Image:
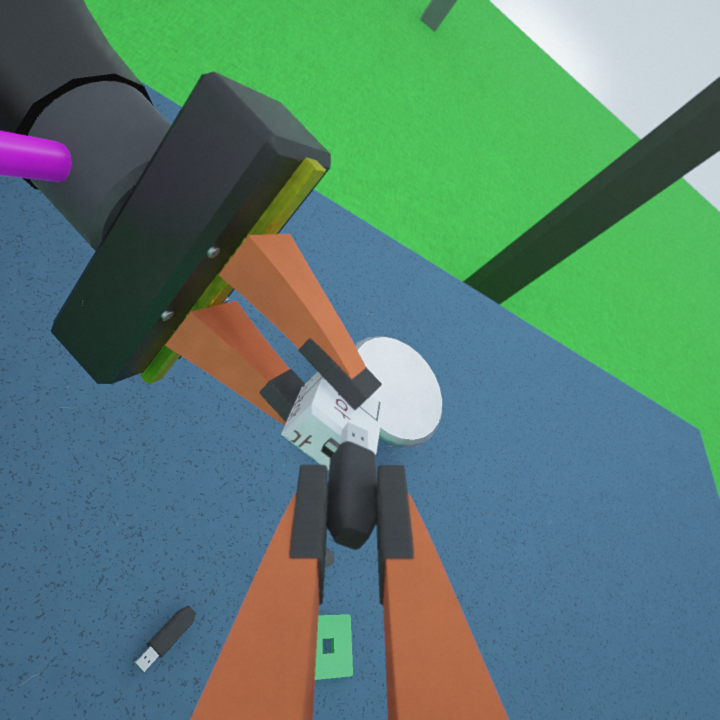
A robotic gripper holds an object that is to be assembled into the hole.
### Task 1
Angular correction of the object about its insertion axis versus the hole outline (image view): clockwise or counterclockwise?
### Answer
clockwise
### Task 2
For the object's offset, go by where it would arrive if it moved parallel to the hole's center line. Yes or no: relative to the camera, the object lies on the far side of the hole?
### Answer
No
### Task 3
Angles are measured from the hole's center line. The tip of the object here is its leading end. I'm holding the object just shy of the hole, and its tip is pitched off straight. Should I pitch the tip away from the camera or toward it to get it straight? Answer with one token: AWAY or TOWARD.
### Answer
AWAY
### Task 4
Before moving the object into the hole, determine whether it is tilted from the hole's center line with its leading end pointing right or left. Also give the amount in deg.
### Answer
8° left
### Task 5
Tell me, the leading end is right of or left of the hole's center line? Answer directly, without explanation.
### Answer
Right
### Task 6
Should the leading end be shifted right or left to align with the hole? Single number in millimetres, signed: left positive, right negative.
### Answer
+5
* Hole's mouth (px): [333, 450]
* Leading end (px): [352, 432]
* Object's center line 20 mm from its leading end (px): [352, 474]
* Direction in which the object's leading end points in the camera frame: [-0.01, -0.54, 0.84]
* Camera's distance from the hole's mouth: 18.5 cm
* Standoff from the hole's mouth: 1 mm
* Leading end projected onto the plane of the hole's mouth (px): [352, 431]
